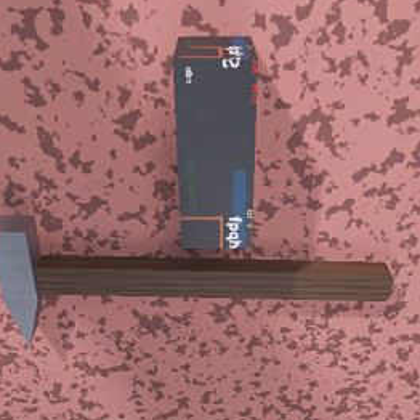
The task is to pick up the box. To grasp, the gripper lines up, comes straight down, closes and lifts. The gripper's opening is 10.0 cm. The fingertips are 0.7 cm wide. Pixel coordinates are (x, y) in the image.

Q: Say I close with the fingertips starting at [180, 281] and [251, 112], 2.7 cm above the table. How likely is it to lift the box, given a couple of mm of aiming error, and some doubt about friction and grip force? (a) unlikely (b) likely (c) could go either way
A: a
